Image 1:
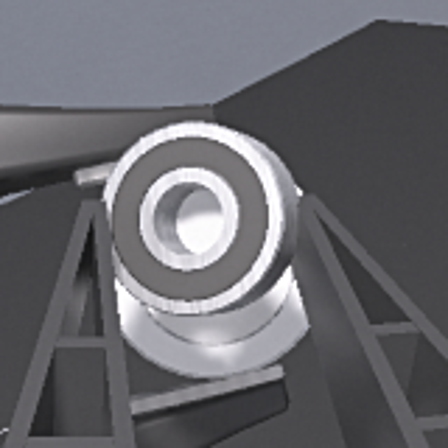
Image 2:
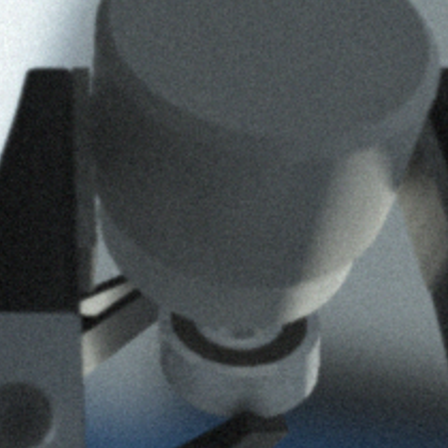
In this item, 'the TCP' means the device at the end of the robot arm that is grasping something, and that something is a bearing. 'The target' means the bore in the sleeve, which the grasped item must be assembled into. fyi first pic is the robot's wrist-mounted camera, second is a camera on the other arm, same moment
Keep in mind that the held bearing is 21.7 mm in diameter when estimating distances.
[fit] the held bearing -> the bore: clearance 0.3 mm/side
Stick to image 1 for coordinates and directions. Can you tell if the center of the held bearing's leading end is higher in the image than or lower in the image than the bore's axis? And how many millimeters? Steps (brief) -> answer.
Leading end at [210, 221], bore at [213, 266]
Gap along the axis ≈ 24.0 mm
Pushed straight in, it lands at [211, 228]
Its miss has a component of 37.8 px up in the image
Scale that way ≈ 7.25 px/mm
Offset = 37.8 / 7.25 = 5.2 mm
Answer: higher, 5.2 mm
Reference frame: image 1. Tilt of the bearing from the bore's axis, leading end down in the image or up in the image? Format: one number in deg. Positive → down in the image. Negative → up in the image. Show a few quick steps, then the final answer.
Leading end at [210, 221]
10 mm back along its center line: [180, 217]
If it were straight, that would be at [209, 217]
The difference has a component of 1.4 px up in the image
At about 9.2 px/mm, that's 1.4 / 9.2 = 0.2 mm
Its rear end leans asin(0.2 / 10) = 1° that way, so its leading end points down in the image
Answer: 1
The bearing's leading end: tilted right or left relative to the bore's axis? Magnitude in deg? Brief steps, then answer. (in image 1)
Leading end at [210, 221]
10 mm back along its center line: [180, 217]
If it were straight, that would be at [209, 217]
The difference has a component of 29.3 px left
At about 9.35 px/mm, that's 29.3 / 9.35 = 3.1 mm
Its rear end leans asin(3.1 / 10) = 18° that way, so its leading end points right
Answer: right, 18°
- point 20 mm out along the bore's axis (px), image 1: [212, 266]
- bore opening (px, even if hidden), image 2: [224, 215]
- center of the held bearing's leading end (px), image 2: [237, 317]
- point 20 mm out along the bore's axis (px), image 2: [205, 308]
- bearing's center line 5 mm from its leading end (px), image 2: [237, 346]
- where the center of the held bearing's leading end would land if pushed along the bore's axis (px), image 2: [265, 208]
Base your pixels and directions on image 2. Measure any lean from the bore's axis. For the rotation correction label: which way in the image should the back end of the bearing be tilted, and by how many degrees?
Left, 10°
